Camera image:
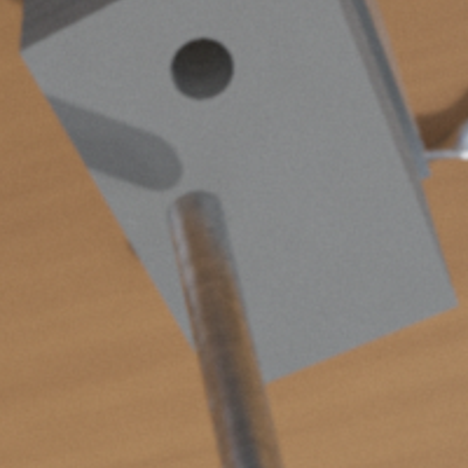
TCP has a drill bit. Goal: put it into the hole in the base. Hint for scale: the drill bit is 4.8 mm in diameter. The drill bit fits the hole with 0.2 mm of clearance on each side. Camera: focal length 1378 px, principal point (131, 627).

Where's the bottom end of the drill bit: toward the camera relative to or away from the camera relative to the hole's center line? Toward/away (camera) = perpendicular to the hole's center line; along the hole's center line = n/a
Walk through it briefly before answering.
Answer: Leading end at (193, 206), hole at (202, 69)
Gap along the axis ≈ 3.2 mm
Pushed straight in, it lands at (191, 186)
Its miss has a component of 114.3 px away from the camera
Scale that way ≈ 11.28 px/mm
Offset = 114.3 / 11.28 = 10.1 mm
Answer: Away
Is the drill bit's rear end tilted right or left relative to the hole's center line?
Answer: Right
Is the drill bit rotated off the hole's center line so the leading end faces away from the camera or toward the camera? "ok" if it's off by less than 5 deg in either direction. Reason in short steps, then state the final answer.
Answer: Leading end at (193, 206)
20 mm back along its center line: (239, 407)
If it were straight, that would be at (206, 351)
The difference has a component of 69.2 px away from the camera
At about 10.47 px/mm, that's 69.2 / 10.47 = 6.6 mm
Its rear end leans asin(6.6 / 20) = 19° that way, so its leading end points toward the camera
Answer: Toward
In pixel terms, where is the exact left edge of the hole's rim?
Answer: (170, 73)
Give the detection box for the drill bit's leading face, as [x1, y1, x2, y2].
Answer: [171, 190, 215, 221]
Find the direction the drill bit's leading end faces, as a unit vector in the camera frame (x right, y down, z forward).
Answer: [-0.16, -0.91, 0.39]
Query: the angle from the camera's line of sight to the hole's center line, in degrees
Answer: 26
